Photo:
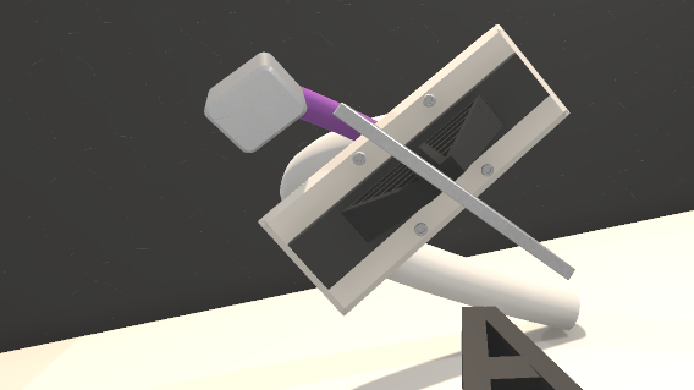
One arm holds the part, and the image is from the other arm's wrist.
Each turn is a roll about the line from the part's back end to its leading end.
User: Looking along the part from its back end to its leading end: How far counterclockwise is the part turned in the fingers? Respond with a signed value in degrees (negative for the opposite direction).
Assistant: -14
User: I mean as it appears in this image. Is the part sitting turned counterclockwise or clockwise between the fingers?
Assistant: counterclockwise
